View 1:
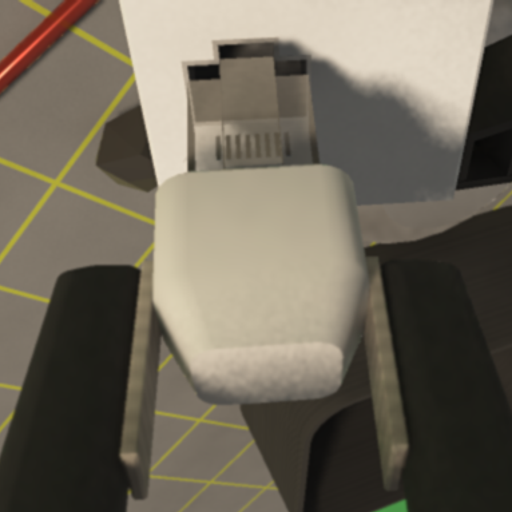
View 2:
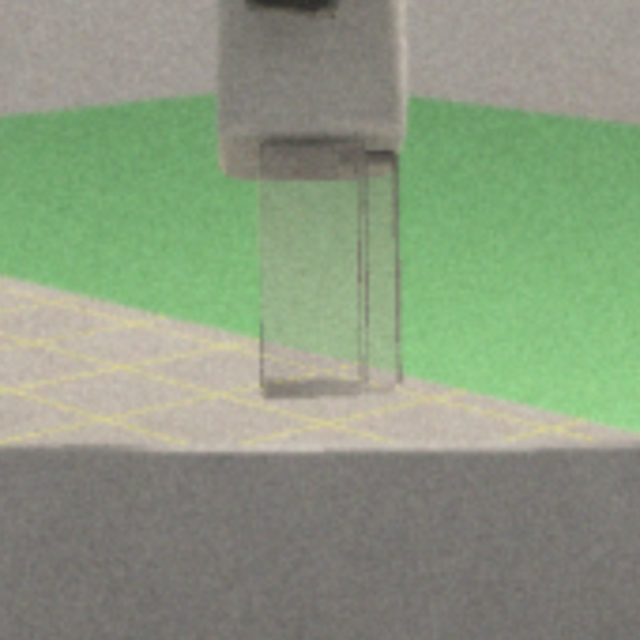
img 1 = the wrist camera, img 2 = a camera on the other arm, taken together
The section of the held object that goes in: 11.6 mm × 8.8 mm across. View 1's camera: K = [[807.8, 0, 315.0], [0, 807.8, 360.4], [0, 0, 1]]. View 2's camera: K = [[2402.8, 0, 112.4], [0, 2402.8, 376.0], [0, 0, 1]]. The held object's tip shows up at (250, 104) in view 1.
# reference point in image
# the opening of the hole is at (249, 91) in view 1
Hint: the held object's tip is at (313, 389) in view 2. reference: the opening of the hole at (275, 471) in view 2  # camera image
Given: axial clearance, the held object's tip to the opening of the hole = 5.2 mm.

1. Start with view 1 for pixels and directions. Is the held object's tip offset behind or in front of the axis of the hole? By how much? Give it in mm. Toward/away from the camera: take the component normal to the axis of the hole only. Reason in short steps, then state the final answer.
View 1: tip at (250, 104), hole at (249, 91)
View 2: tip at (313, 389), hole at (275, 471)
Let g be the gap along the axis, d the offset away from view 1's camera, and s the offset to the right in view 1
s ≈ 0.0 mm
In view 1 it looks 1.2 mm out along the axis: 0.61 g + 0.79 d = 1.2
In view 2 it looks 5.2 mm out along the axis: 1.0 g + 0.06 s = 5.2
Solving: g = 5.2 mm, d = -2.5 mm
Answer: 2.5 mm in front
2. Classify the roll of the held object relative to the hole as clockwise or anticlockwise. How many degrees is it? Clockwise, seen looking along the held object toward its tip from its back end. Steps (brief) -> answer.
Across its tip, its midline runs from (191, 107) to (308, 101)
Matched to the hole, that would run from (191, 107) to (308, 101)
So it's rolled about 0°
Answer: 0°
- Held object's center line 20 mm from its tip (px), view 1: (259, 256)
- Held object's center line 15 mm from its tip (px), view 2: (309, 158)
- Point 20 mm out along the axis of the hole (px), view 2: (271, 162)
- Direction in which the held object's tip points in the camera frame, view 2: [0.01, 0.99, -0.10]
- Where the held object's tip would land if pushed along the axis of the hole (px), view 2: (314, 471)
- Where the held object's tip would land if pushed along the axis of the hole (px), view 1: (247, 71)
